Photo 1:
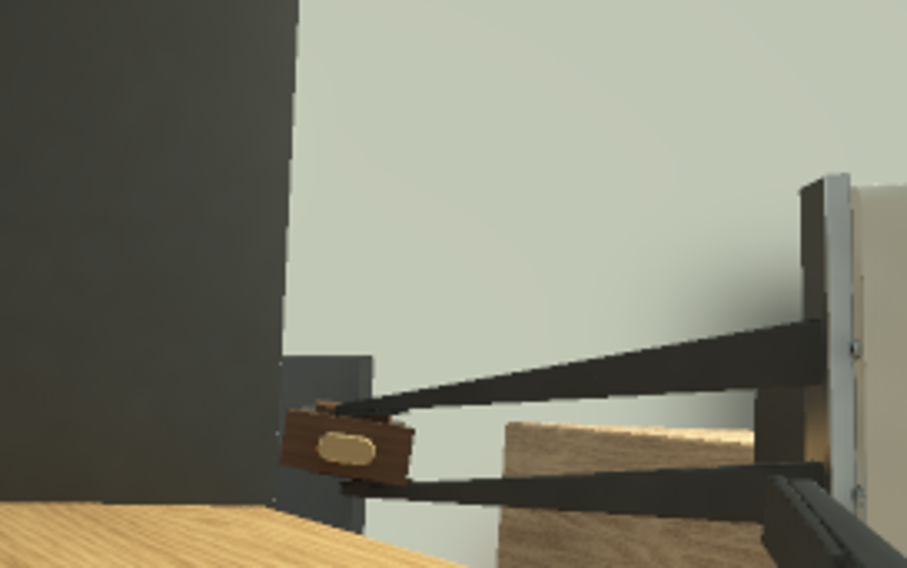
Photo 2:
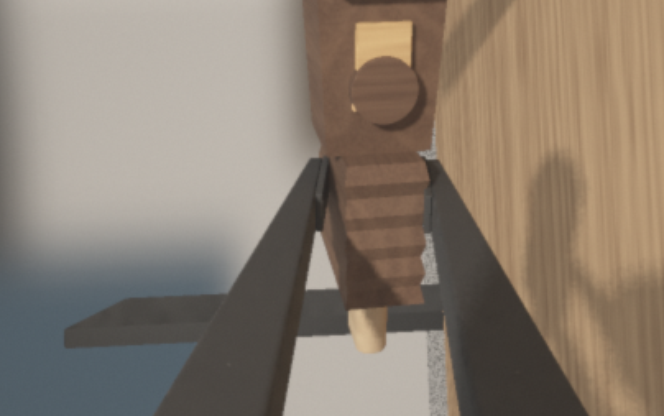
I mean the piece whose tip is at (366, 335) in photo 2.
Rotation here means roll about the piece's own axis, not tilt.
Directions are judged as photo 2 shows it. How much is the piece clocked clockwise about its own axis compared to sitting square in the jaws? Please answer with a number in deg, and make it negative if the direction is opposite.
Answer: -12
